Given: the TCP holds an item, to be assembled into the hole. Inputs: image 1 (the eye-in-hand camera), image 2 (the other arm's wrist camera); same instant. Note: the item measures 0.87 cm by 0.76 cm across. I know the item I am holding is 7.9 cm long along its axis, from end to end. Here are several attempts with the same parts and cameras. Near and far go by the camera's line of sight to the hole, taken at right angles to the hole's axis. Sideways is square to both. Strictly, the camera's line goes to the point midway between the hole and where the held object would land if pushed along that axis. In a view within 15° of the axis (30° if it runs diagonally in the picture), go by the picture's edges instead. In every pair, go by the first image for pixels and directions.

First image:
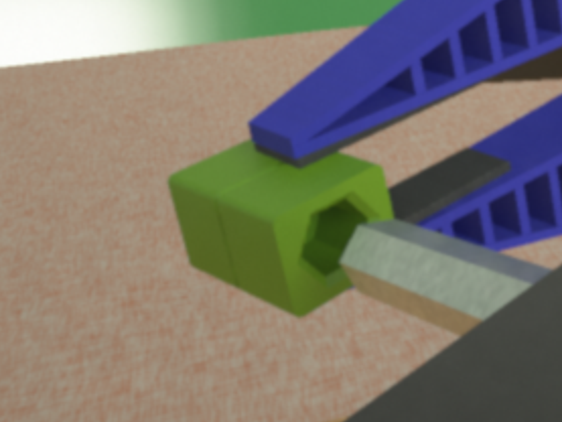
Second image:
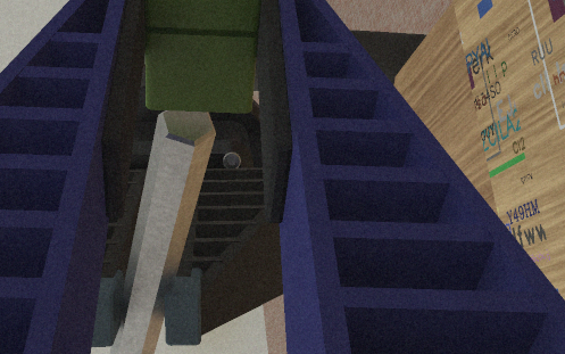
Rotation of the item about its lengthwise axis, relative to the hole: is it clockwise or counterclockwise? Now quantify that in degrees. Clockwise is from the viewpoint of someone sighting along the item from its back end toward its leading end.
17.1 degrees clockwise
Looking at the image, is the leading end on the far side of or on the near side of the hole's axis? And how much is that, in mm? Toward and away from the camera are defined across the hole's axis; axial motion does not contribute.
2 mm to the near side
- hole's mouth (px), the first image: (340, 239)

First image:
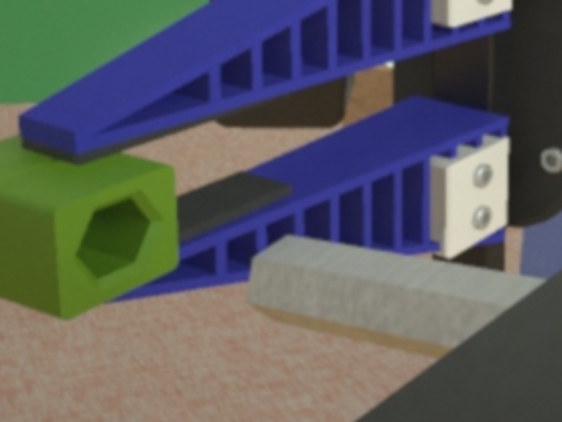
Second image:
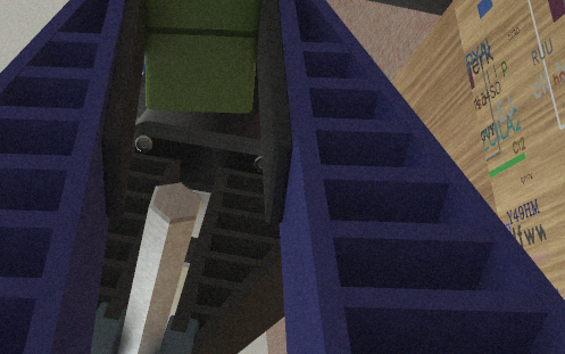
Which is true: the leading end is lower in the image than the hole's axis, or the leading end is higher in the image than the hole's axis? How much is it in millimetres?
1 mm higher
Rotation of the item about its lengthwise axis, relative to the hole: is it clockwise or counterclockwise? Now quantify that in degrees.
9.6 degrees counterclockwise
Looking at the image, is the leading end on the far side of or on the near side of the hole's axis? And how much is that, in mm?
4 mm to the near side
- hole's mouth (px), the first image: (120, 239)

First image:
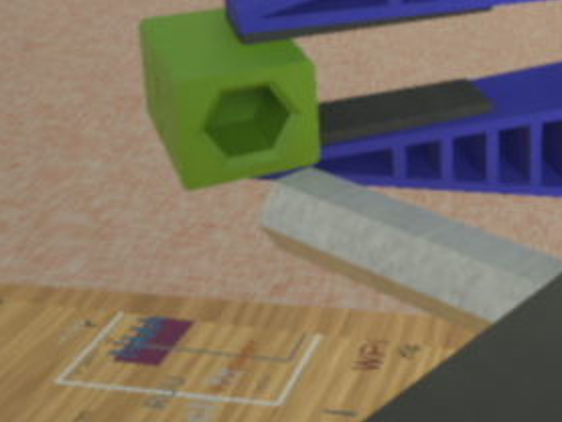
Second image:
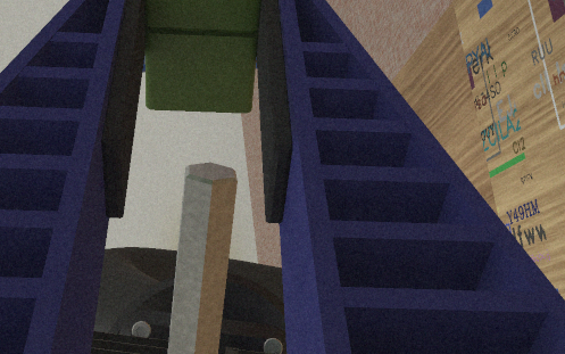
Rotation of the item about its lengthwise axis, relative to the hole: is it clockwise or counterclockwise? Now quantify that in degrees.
1.2 degrees clockwise
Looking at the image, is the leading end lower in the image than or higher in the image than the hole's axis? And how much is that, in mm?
2 mm lower
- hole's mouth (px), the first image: (250, 124)

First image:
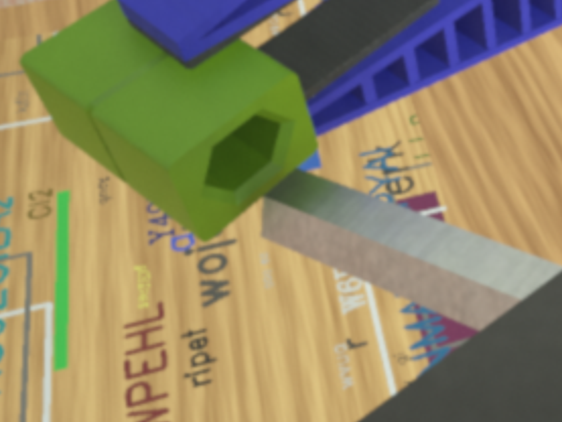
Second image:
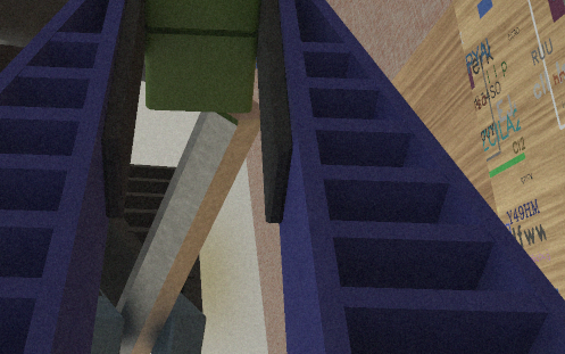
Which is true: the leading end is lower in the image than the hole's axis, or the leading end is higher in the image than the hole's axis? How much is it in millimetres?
2 mm lower
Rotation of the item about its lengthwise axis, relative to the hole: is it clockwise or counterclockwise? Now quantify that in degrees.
1.5 degrees clockwise
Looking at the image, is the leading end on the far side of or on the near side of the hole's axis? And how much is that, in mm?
5 mm to the far side
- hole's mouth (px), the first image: (249, 157)
